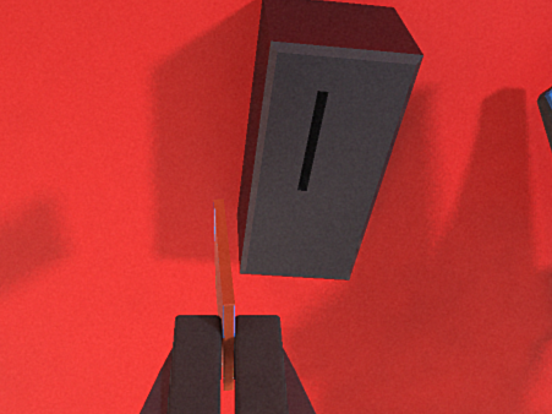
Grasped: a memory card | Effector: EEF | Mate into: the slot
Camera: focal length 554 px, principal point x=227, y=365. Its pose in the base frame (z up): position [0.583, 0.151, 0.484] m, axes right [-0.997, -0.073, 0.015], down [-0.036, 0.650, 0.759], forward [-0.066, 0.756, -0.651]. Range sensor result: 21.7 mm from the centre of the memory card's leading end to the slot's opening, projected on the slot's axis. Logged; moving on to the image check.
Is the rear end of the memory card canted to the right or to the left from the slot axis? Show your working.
Leading end at x=219, y=245
30 mm back along its center line: x=228, y=343
If it were straight, that would be at x=220, y=343
The difference has a component of 7.8 px to the right
At about 5.25 px/mm, that's 7.8 / 5.25 = 1.5 mm
Its rear end leans asin(1.5 / 30) = 3° that way, so its leading end points to the left
So: Right
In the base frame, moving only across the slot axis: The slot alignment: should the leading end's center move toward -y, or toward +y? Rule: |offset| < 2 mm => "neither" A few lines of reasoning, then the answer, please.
Move to the right ≈ 23.5 mm, along [-0.98, -0.22, 0.00]
Move further from the camera ≈ -8.9 mm, along [-0.22, 0.98, 0.00]
y: 23.5 × -0.22 + -8.9 × 0.98 = -13.9 mm
So: -y
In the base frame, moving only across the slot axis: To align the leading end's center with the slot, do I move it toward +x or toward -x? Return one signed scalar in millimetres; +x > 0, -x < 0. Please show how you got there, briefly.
Move to the right ≈ 23.5 mm, along [-0.98, -0.22, 0.00]
Move further from the camera ≈ -8.9 mm, along [-0.22, 0.98, 0.00]
x: 23.5 × -0.98 + -8.9 × -0.22 = -21.1 mm
So: -21.1
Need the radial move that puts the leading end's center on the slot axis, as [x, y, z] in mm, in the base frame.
[-20.9, -13.8, 0.0]
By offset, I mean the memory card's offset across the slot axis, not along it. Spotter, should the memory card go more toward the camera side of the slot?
Yes
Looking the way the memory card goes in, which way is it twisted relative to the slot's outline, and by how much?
Counterclockwise, 5°
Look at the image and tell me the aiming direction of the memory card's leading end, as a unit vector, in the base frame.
[0.05, 0.00, -1.00]
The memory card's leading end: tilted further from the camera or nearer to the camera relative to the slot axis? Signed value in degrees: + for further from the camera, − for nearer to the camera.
-1
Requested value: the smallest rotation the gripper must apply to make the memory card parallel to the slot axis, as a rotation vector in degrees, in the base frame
[0, 3, 0]
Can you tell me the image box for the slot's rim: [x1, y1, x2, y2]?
[297, 90, 328, 191]
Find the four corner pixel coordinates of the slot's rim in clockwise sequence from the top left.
x=317, y=90, x=328, y=91, x=306, y=191, x=297, y=190
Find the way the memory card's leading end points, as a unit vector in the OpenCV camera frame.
[-0.07, -0.76, 0.65]
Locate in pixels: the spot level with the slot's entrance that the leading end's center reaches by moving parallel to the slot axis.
x=218, y=191
